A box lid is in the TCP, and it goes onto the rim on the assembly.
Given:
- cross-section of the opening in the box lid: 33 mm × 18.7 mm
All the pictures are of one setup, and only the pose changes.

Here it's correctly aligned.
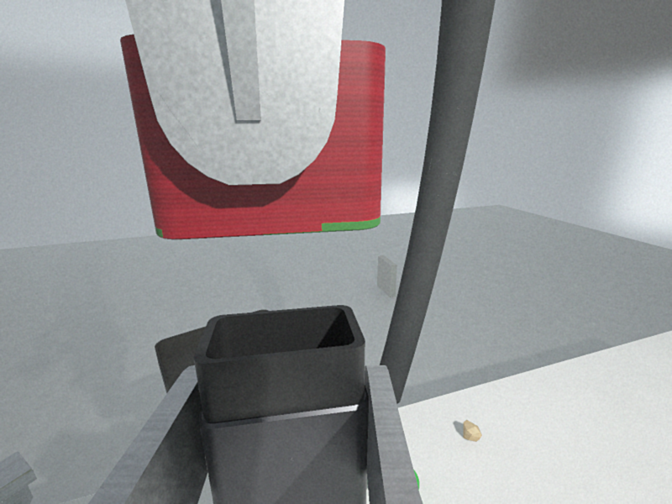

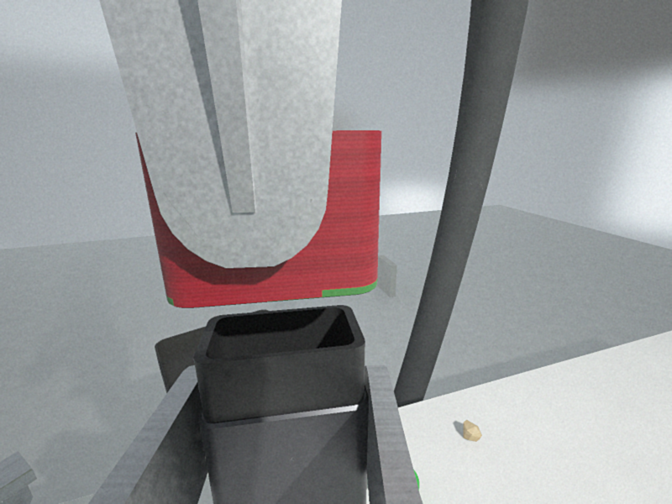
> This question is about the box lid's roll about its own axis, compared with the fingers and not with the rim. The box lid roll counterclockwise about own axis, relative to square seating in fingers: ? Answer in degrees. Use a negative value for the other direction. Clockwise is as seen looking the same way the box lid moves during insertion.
4.6
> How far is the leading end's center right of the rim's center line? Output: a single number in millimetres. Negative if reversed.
-0.2
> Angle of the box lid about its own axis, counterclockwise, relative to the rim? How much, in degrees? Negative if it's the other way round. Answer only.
0.0
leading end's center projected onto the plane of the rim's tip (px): (281, 329)

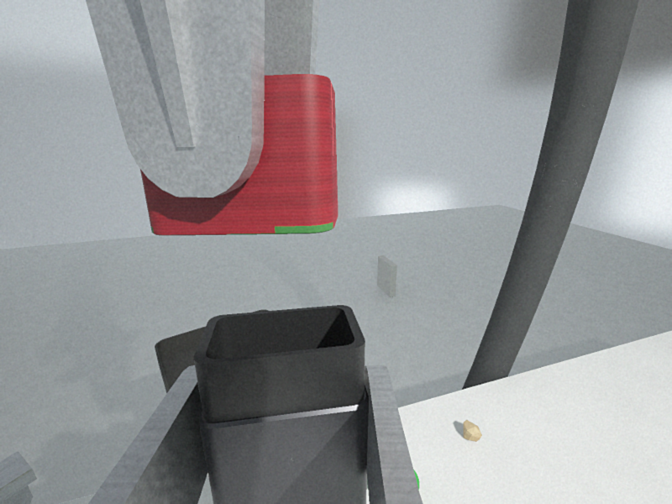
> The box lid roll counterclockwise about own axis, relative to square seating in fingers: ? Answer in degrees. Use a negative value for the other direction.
7.8
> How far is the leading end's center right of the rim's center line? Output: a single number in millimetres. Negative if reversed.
-4.3
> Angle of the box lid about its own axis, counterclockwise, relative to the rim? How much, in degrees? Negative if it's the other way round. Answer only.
-12.5
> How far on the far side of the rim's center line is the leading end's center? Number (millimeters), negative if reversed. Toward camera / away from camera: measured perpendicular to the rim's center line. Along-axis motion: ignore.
11.8
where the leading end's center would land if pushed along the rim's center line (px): (260, 306)

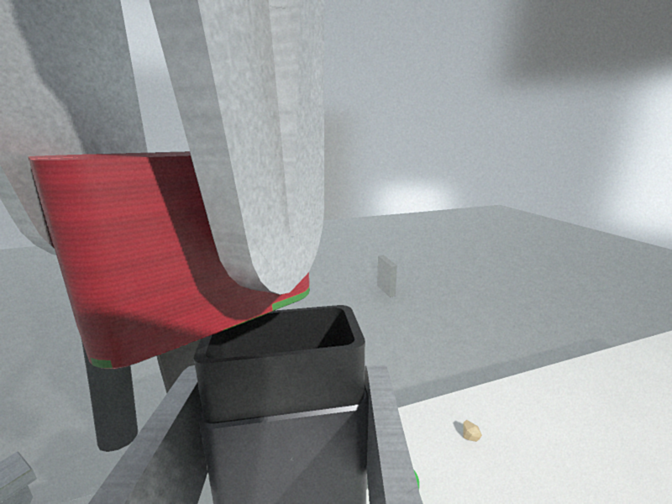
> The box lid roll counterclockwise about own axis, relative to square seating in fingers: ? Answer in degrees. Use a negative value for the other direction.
-27.4
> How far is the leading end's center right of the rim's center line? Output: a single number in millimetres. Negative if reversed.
-14.1
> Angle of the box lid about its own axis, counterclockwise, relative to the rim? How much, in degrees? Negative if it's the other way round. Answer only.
33.4
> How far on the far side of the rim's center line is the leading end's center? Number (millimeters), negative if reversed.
-1.6
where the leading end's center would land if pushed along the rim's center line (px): (210, 346)

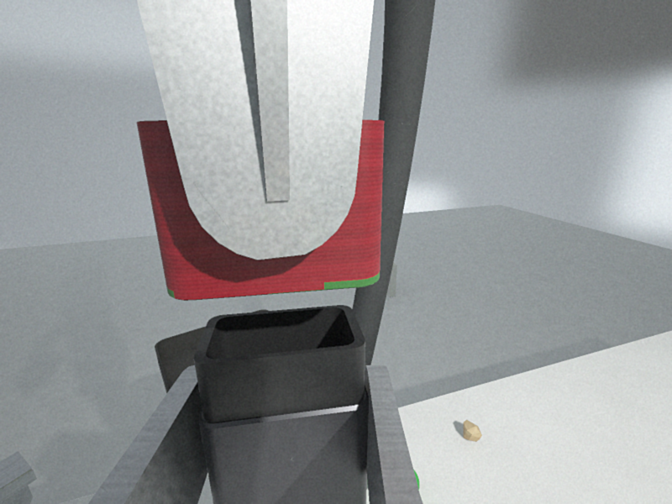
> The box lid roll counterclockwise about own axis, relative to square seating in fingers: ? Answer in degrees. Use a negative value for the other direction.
-9.4
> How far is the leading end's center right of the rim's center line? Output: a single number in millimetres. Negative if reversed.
0.1
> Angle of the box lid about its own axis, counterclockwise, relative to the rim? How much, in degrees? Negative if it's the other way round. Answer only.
0.0
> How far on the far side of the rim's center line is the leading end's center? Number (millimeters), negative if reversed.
-0.1
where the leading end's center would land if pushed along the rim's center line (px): (282, 330)

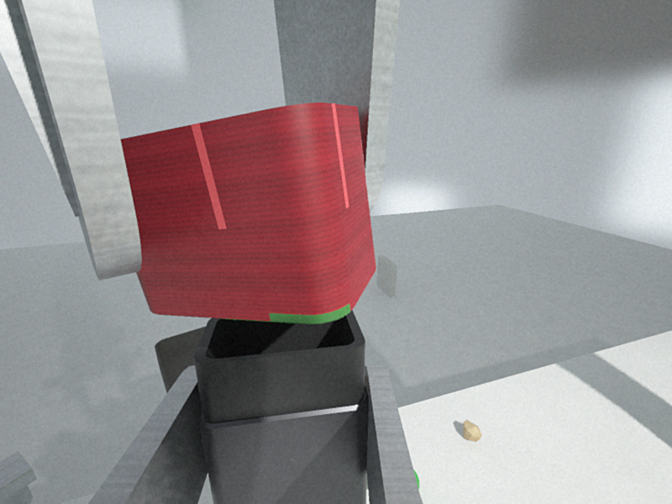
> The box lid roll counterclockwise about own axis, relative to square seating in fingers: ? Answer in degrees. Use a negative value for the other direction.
30.8
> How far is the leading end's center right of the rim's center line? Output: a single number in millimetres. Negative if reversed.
-2.4
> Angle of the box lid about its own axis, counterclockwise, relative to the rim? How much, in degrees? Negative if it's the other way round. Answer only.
-28.7
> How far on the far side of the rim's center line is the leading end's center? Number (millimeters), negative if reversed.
-6.8
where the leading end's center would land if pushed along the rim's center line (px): (271, 350)

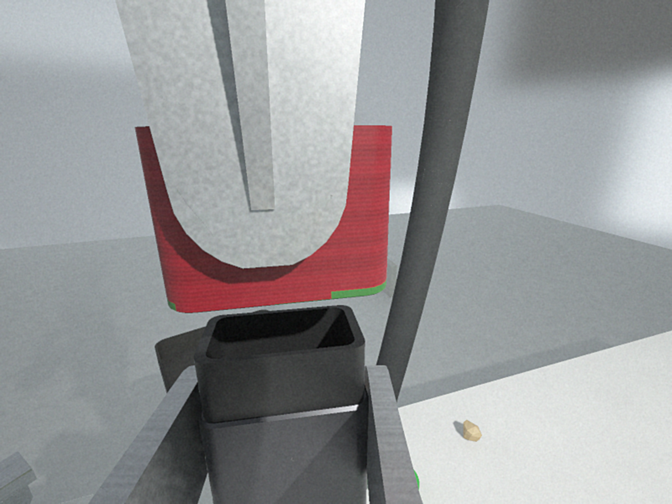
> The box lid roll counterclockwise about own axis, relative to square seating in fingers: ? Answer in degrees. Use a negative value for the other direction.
0.8
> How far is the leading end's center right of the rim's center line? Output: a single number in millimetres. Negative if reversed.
0.6
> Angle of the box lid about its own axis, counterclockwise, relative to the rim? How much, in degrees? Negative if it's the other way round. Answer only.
2.2
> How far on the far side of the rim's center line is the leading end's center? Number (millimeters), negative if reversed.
-2.5
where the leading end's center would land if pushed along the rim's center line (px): (285, 335)

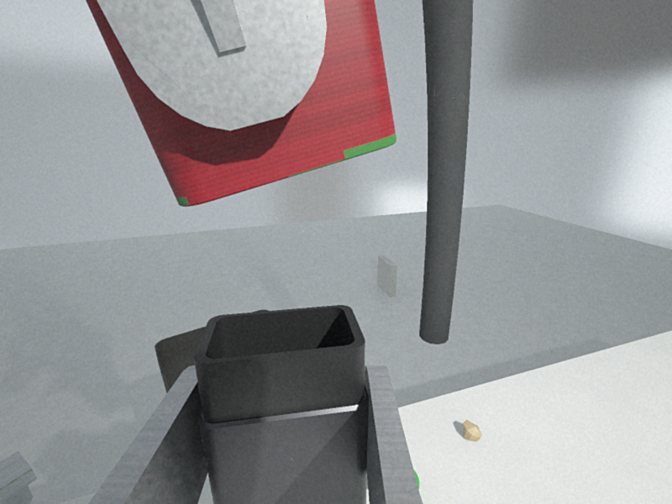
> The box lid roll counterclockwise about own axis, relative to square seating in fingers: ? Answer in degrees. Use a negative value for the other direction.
7.8
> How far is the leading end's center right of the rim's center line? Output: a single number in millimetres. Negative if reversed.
2.9
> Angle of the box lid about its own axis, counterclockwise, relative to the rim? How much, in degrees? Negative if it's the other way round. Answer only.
7.8
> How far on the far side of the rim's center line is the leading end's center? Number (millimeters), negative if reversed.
0.3
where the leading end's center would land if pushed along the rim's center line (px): (296, 327)
